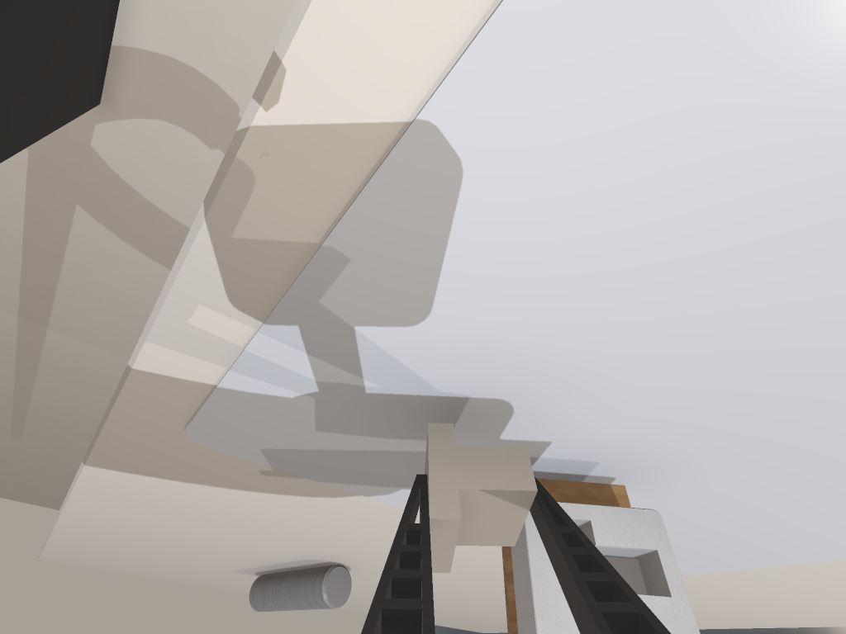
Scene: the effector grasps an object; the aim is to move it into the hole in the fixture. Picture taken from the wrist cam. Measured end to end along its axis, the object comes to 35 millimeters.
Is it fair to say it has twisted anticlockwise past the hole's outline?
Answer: Yes
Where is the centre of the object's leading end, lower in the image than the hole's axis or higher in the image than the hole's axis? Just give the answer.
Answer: Higher
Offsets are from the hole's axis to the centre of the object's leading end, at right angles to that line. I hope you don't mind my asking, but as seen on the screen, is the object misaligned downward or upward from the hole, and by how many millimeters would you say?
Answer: Upward, 11 mm
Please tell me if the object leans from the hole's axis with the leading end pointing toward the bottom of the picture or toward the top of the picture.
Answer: Down
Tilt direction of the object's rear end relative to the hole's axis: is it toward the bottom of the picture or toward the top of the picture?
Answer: Up
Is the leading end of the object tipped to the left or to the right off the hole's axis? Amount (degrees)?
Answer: Right, 0.6°
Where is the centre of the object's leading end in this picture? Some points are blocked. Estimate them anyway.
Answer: (467, 524)
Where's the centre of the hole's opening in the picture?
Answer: (620, 569)
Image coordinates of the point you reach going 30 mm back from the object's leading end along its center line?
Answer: (478, 476)
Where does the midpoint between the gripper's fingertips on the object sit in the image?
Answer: (475, 484)
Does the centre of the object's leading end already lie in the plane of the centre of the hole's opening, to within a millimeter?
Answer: No
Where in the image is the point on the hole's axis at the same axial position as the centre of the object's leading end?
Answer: (631, 563)
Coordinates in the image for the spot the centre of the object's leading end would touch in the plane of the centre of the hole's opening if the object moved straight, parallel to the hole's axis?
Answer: (464, 531)
